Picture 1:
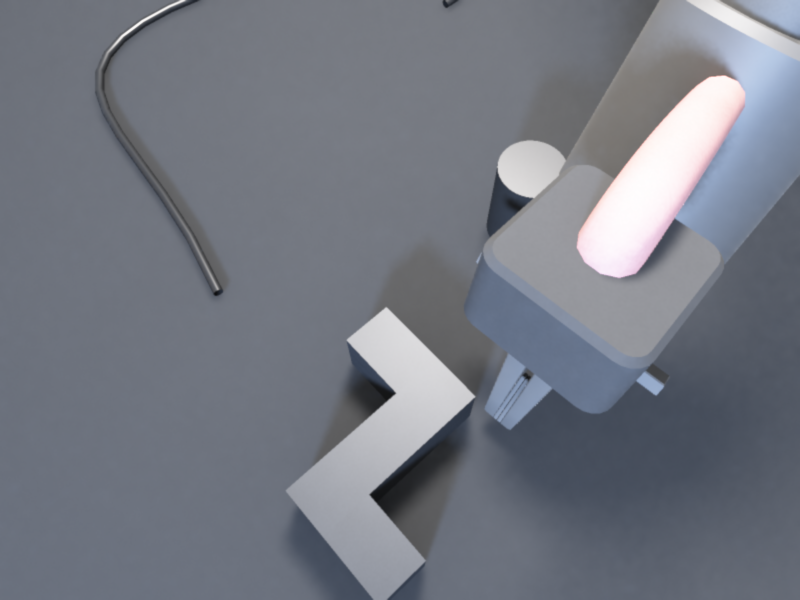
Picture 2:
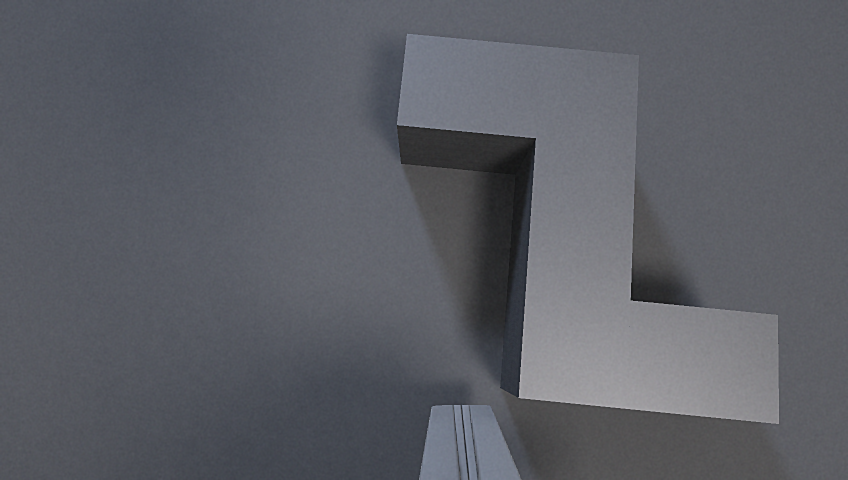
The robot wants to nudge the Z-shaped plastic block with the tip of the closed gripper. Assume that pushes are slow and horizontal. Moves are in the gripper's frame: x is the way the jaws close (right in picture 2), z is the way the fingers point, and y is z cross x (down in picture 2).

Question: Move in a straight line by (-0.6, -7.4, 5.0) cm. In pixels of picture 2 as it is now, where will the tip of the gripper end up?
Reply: (431, 77)

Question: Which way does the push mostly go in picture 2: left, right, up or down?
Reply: up

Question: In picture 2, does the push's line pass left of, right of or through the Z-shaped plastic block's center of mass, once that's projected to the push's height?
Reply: Left of it

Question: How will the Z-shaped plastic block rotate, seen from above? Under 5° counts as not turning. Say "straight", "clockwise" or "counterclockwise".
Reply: clockwise
